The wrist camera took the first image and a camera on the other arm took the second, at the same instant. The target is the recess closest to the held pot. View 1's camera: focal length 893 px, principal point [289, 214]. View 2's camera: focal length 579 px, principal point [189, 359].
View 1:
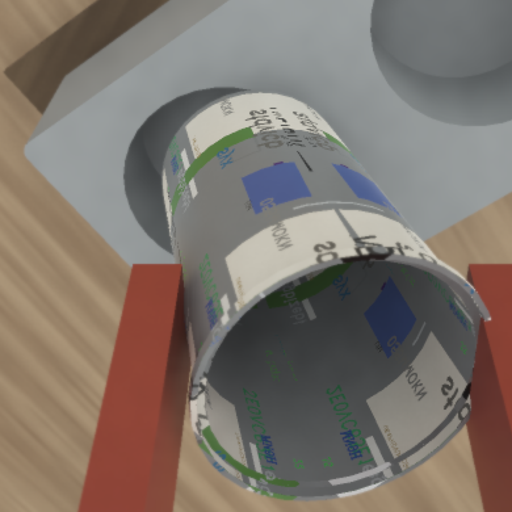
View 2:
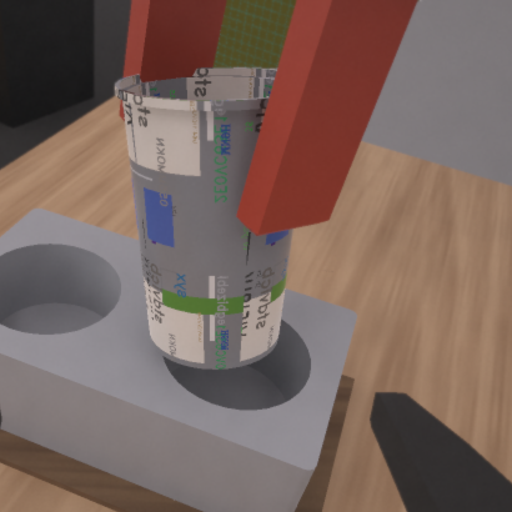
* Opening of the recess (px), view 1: [228, 184]
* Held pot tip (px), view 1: [251, 173]
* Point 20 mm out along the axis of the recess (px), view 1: [222, 229]
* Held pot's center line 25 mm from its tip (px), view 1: [277, 231]
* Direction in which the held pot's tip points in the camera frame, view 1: [-0.24, -0.50, 0.83]
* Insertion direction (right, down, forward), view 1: [0.00, -0.51, 0.86]
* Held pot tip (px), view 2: [214, 332]
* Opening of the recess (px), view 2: [236, 351]
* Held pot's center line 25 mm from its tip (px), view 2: [214, 259]
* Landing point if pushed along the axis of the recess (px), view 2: [211, 345]
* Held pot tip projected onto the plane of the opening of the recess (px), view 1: [252, 161]
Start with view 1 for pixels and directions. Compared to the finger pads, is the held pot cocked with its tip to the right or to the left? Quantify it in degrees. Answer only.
14.1° left
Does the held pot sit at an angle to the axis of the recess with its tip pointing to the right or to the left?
Left
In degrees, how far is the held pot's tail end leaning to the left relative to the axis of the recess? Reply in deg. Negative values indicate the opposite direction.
-14.0
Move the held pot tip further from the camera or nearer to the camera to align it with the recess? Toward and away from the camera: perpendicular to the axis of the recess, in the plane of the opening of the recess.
Further
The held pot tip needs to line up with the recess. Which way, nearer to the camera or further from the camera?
Further
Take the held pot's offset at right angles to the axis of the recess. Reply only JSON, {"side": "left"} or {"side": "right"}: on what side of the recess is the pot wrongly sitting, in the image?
{"side": "right"}
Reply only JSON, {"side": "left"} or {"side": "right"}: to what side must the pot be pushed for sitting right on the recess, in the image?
{"side": "left"}
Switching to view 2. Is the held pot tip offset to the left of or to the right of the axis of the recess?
Left
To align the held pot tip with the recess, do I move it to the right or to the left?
Right
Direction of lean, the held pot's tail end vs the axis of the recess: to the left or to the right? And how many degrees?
9.5° left
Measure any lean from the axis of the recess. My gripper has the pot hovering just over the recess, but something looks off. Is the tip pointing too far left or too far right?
Too far right.
